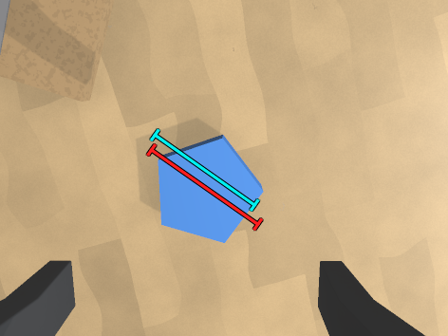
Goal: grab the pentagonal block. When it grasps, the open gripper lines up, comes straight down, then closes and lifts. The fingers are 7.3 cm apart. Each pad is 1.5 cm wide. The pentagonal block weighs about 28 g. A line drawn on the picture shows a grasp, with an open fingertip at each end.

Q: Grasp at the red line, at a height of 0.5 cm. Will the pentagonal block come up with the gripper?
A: Yes
